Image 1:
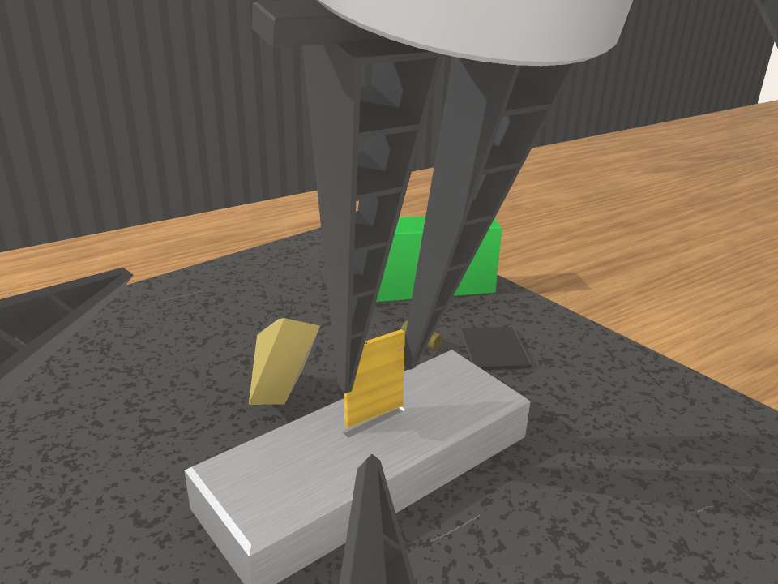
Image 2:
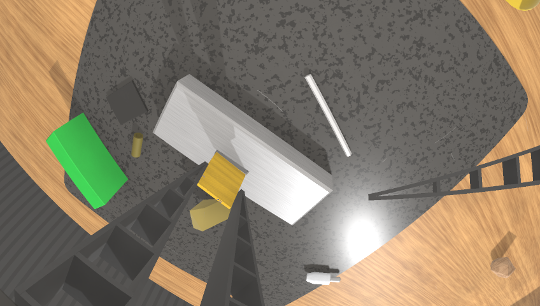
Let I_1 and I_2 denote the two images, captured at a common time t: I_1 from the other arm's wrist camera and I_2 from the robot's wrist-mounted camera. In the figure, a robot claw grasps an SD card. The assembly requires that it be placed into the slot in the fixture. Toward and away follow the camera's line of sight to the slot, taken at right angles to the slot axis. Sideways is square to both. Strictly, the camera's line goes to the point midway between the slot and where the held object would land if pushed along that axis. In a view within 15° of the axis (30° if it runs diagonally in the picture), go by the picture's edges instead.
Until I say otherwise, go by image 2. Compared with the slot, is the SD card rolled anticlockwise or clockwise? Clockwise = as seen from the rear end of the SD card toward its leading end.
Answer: Clockwise
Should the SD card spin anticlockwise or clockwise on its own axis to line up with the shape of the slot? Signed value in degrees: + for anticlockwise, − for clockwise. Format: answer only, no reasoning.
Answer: 4
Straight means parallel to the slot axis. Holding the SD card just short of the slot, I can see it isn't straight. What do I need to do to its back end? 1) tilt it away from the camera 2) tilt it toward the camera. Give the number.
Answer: 2
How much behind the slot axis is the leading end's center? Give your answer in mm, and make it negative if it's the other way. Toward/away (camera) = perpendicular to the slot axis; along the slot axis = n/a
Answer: -0.2
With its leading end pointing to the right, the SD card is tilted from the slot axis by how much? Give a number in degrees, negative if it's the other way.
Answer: 1
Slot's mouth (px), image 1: (374, 420)
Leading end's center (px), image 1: (374, 415)
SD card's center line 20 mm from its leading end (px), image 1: (374, 369)
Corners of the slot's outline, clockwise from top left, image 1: (343, 431), (398, 405), (403, 409), (348, 436)
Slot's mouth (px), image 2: (231, 162)
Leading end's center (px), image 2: (230, 164)
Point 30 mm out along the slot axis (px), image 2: (216, 190)
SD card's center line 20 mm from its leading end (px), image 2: (220, 182)
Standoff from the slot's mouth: 2.3 mm
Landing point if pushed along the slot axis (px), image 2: (231, 162)
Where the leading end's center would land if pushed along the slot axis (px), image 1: (374, 420)
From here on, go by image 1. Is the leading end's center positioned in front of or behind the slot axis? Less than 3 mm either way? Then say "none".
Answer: none
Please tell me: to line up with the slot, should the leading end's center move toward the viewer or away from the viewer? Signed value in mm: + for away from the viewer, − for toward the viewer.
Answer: 0.1
